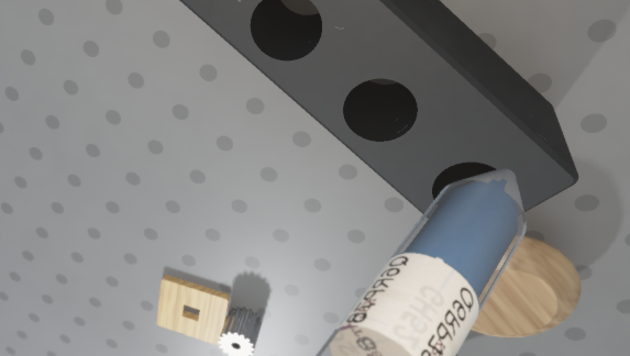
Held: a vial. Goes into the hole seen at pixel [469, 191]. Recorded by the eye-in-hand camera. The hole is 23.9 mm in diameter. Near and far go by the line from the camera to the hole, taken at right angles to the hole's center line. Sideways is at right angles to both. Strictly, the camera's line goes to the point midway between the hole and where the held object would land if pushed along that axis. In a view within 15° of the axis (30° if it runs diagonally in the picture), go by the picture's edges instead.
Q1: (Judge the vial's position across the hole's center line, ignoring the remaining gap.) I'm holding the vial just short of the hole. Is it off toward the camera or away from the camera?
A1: It's off toward the camera.

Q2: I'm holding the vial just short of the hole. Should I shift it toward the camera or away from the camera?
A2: I should shift it away from the camera.

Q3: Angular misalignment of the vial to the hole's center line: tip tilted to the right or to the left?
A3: right
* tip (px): x=505, y=176
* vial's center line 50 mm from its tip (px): x=433, y=284
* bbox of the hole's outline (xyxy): [432, 162, 509, 219]
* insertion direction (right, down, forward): [0.34, -0.52, 0.79]
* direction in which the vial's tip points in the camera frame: [0.66, -0.50, 0.56]
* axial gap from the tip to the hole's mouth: 28 mm
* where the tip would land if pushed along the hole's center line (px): x=496, y=130
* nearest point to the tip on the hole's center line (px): x=474, y=241
